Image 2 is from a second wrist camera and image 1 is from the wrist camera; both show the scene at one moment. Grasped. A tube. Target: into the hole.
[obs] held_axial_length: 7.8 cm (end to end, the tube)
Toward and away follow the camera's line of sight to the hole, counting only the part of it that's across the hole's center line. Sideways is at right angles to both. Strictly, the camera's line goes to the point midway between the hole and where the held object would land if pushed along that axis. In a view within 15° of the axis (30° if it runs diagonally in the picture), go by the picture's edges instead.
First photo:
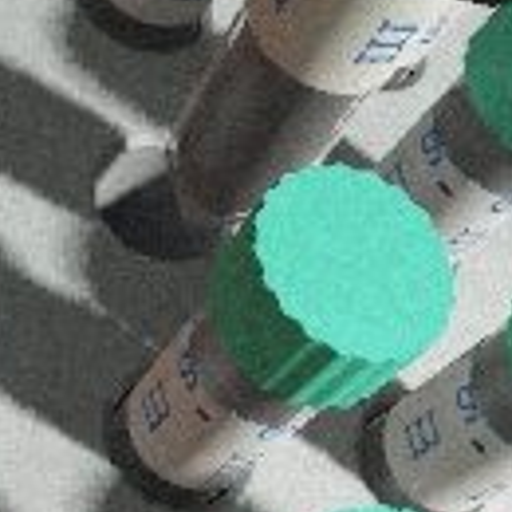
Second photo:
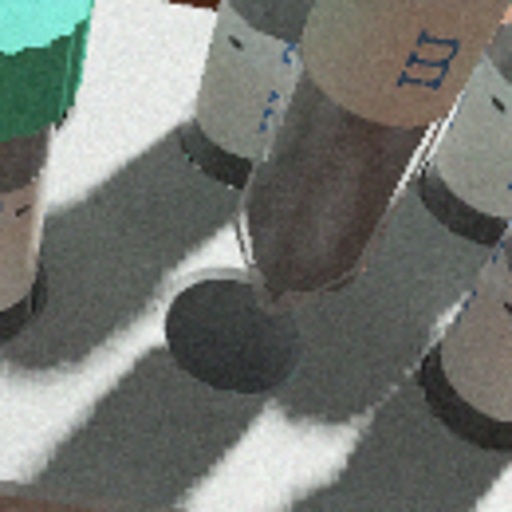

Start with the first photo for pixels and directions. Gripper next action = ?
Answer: Swing the tube's top 2° away from the camera, pivoting on its tip. Shift the tube 4 mm left and 1 mm away from the camera. Then push it straight in.
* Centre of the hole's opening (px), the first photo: (164, 198)
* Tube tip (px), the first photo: (196, 214)
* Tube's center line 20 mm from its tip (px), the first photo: (255, 127)
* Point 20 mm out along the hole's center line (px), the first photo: (224, 106)
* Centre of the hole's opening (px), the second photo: (235, 329)
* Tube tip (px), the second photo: (271, 302)
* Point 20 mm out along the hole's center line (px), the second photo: (276, 214)
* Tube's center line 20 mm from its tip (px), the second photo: (322, 191)
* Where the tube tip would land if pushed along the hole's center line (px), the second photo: (265, 316)
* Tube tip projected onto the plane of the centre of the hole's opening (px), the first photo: (187, 226)
